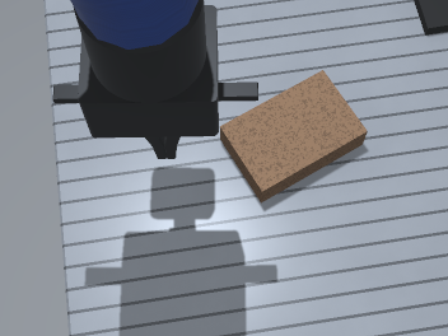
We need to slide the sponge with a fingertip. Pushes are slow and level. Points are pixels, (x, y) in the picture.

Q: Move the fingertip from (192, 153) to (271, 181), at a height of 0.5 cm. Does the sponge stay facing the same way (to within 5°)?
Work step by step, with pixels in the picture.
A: In the picture, it goes mostly right.
The center of mass is at (292, 135). Projected to the push's height, it's at (291, 139).
The push's line passes below the center of mass.
Pushing right, below the center of mass, turns it counterclockwise.
Answer: No
